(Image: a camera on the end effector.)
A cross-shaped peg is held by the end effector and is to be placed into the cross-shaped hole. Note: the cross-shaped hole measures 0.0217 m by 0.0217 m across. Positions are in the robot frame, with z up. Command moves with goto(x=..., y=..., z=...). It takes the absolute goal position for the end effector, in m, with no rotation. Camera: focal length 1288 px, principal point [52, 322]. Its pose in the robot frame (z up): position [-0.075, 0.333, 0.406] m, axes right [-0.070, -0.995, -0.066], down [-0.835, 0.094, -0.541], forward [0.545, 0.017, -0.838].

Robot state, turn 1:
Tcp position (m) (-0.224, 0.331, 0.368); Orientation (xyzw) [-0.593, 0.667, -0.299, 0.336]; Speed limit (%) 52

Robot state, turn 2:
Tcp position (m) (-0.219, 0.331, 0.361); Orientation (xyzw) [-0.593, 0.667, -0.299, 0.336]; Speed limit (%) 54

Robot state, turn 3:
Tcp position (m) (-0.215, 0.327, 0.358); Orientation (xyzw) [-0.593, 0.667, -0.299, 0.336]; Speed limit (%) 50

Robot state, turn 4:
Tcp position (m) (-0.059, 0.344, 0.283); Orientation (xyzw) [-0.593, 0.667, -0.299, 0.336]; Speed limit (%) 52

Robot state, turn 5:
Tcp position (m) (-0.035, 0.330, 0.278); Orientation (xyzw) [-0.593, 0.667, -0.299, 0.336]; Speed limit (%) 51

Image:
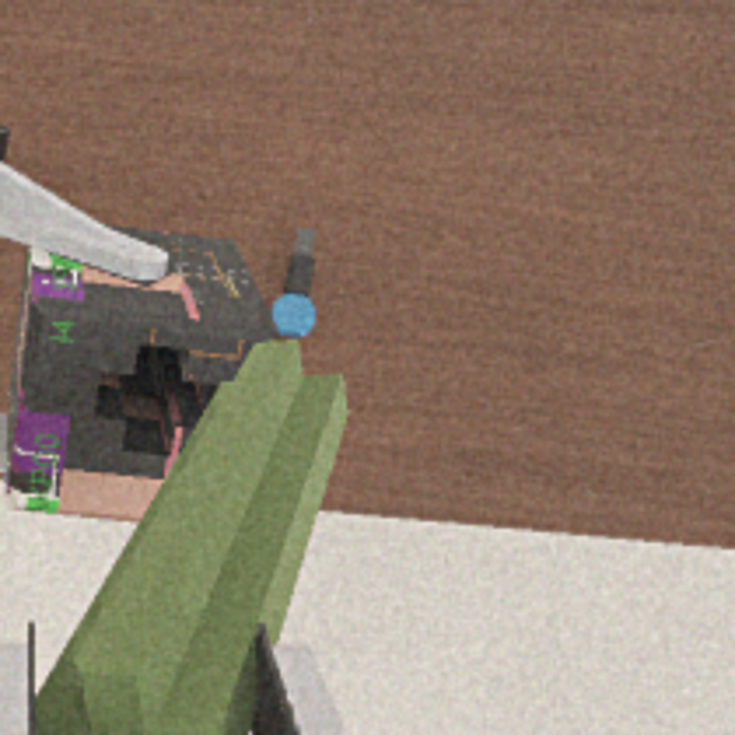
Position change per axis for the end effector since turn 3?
(0.180, 0.003, -0.080)
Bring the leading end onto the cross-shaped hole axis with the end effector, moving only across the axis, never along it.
goto(x=-0.043, y=0.349, z=0.268)
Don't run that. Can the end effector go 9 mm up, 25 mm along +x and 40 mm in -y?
goto(x=-0.010, y=0.290, z=0.287)
